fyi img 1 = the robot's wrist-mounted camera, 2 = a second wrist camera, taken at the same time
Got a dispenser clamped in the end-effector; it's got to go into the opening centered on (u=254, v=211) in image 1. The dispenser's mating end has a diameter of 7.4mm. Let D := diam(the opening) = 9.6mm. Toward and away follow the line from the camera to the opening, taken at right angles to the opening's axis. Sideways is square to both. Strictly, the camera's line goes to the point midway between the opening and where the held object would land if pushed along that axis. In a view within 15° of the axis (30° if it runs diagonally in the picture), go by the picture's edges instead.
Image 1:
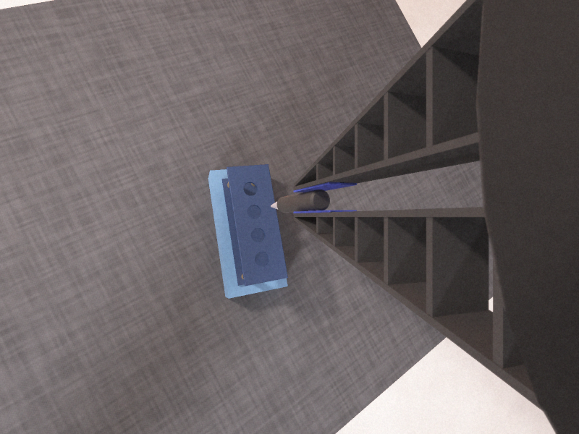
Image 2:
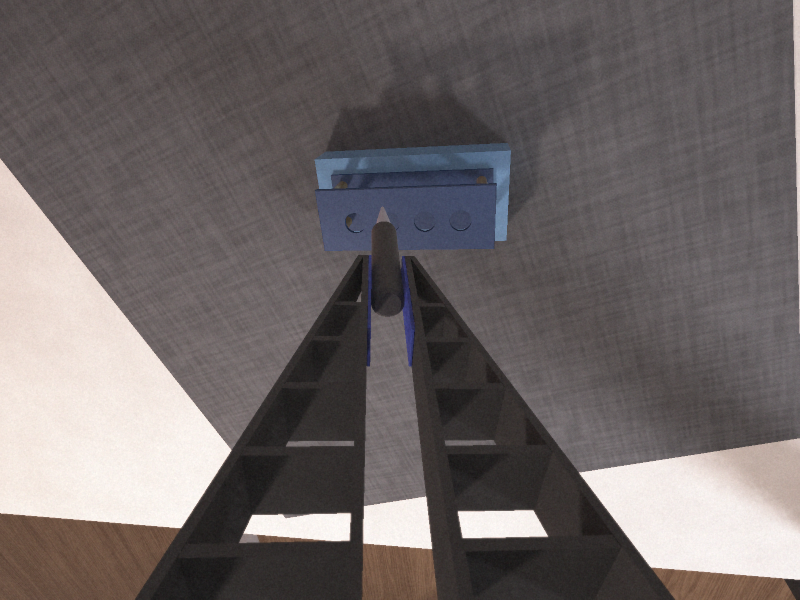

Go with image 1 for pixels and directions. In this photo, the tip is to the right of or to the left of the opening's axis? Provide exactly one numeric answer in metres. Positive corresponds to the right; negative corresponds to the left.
0.0094
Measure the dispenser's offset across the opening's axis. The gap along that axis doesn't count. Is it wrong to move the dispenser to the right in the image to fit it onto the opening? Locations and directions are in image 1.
Yes
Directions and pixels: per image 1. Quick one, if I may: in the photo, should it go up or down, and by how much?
Down, 2.4 mm
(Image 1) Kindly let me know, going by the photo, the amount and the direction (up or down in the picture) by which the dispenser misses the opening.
Up, 2.4 mm
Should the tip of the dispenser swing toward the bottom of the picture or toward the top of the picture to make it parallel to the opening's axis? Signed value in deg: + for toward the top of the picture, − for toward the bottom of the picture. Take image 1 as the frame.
-10.7
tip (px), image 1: (271, 206)
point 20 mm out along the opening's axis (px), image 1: (261, 205)
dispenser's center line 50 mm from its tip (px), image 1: (297, 203)
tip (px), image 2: (382, 208)
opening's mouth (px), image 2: (389, 222)
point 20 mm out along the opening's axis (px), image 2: (381, 238)
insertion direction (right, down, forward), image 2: [0.13, -0.49, 0.86]
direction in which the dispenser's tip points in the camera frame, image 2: [-0.05, -0.51, 0.86]
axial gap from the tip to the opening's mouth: 0.0097 m
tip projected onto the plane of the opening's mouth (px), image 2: (386, 201)
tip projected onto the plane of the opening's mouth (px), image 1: (268, 209)
